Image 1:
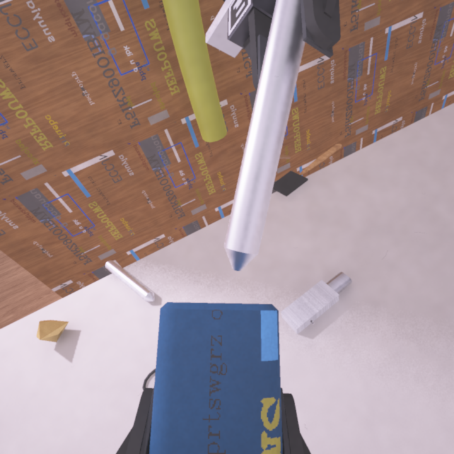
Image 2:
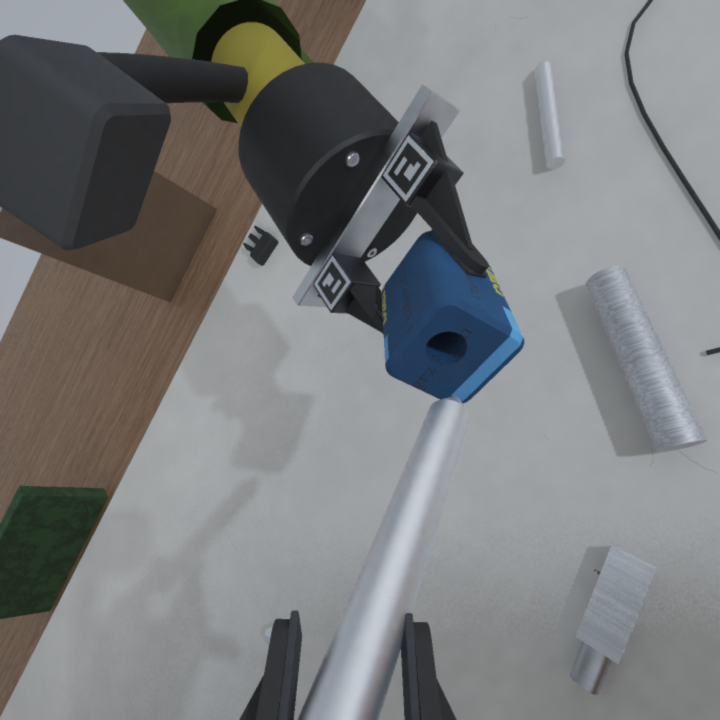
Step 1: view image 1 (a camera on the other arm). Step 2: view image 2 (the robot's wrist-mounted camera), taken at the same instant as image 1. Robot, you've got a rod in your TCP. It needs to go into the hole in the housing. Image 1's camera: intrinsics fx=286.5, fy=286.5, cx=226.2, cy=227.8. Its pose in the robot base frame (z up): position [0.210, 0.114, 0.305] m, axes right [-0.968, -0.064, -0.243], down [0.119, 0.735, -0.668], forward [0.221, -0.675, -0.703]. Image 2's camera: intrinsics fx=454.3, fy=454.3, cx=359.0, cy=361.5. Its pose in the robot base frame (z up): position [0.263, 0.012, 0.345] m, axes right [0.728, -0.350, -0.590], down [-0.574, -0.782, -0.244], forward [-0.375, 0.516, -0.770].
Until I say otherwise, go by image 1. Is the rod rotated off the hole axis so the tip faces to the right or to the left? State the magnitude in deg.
Left, 11°
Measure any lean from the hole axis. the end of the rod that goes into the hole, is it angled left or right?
left
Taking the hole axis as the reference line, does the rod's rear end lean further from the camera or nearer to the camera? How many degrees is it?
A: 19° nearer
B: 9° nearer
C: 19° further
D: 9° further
A
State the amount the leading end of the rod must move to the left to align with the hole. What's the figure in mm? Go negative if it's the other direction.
7.1
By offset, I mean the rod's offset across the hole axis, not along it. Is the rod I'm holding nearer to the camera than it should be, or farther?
It's farther than it should be.
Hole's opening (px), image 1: (213, 303)
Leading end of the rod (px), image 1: (236, 270)
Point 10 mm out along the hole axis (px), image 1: (214, 269)
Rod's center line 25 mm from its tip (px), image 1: (252, 195)
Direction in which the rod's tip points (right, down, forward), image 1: [-0.21, 0.98, 0.07]
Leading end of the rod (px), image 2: (455, 399)
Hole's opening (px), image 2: (446, 348)
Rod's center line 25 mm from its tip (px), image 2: (431, 465)
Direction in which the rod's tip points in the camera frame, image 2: [0.38, -0.57, 0.73]
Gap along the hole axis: 10.8 mm
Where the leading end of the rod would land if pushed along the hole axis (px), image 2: (449, 375)
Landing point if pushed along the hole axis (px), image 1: (236, 303)
